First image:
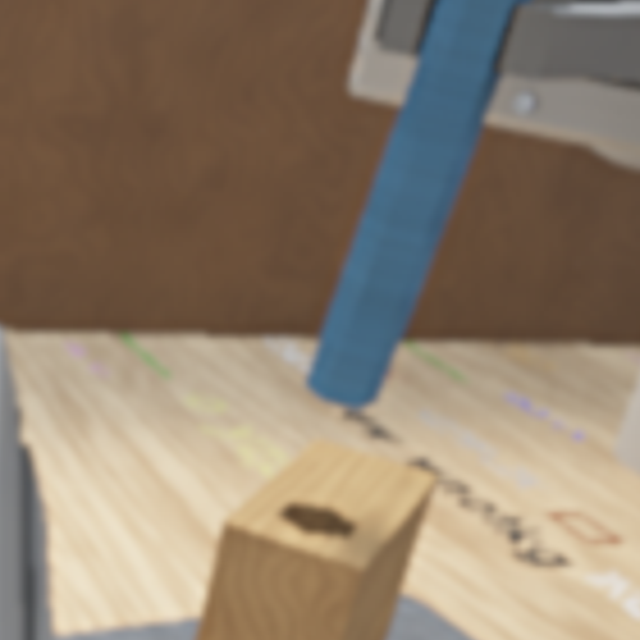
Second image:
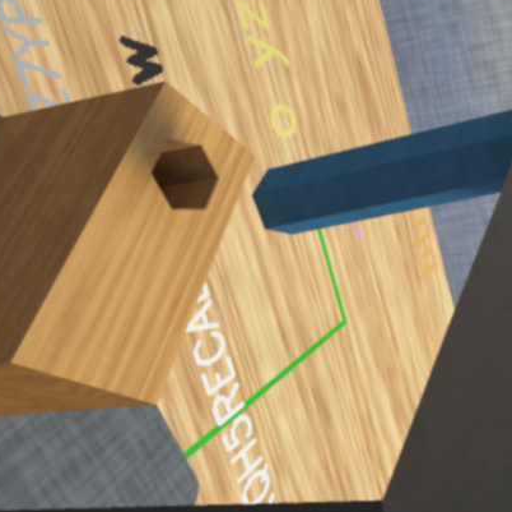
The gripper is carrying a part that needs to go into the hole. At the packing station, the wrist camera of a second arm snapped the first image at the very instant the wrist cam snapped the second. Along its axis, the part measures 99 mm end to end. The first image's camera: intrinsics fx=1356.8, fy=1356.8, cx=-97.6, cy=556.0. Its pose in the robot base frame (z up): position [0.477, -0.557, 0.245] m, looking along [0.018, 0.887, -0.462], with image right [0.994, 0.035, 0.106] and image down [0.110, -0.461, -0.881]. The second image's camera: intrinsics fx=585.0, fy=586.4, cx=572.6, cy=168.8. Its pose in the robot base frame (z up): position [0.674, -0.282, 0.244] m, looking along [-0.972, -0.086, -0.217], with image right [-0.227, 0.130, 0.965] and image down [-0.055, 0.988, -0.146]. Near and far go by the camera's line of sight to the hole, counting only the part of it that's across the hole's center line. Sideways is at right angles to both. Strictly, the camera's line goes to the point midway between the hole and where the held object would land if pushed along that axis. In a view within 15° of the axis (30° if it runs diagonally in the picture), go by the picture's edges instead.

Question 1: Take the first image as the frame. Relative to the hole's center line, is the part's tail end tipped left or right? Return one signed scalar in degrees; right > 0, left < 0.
5
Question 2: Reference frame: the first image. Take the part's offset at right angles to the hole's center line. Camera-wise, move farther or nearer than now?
Nearer
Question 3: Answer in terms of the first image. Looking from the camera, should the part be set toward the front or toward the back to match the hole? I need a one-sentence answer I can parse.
It should be set toward the front.
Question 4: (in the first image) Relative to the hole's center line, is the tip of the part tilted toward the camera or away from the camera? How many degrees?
1° away
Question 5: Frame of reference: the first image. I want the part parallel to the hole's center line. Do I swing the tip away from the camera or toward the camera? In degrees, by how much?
1° toward
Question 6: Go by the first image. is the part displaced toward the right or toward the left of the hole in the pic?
toward the left
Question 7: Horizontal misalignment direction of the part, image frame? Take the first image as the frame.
left
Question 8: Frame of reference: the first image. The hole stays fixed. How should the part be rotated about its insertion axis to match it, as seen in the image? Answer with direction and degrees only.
counterclockwise 11 degrees
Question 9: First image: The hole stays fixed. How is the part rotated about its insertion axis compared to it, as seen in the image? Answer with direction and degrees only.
clockwise 11 degrees
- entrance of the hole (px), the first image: [317, 519]
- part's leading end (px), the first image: [339, 396]
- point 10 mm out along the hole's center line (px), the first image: [329, 475]
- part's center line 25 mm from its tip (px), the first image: [382, 279]
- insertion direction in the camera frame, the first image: [-0.11, 0.88, 0.46]
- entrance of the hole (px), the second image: [187, 175]
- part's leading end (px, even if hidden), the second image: [278, 202]
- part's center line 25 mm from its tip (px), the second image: [378, 180]
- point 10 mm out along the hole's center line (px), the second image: [225, 168]
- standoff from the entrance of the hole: 23.6 mm
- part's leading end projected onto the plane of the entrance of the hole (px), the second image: [187, 216]
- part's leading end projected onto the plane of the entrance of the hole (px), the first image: [310, 500]
